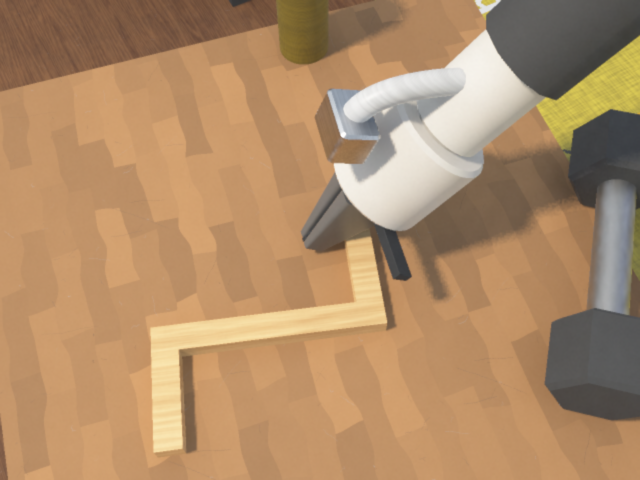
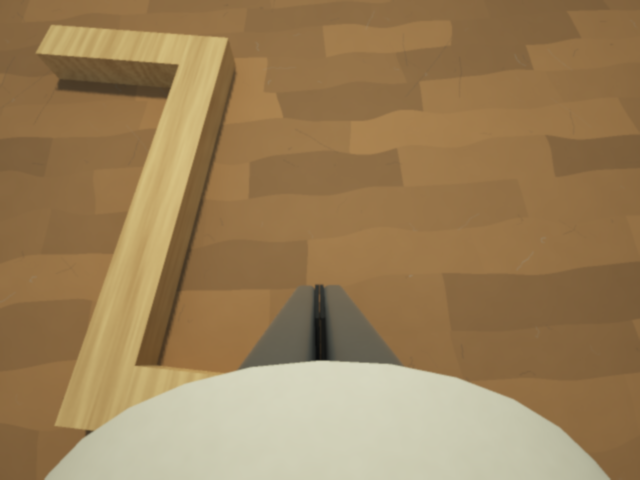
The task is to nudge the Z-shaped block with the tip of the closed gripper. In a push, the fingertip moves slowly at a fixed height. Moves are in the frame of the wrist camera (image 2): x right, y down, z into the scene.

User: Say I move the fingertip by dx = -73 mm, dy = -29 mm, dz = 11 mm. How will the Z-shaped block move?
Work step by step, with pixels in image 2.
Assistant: The push goes from [319, 306] to [106, 216].
In image 2, it goes mostly left.
The center of mass is at [169, 197].
The push's line passes below the center of mass.
Pushing left, below the center of mass, turns it clockwise.
Answer: It slides, and turns clockwise by about 15° (seen from above).
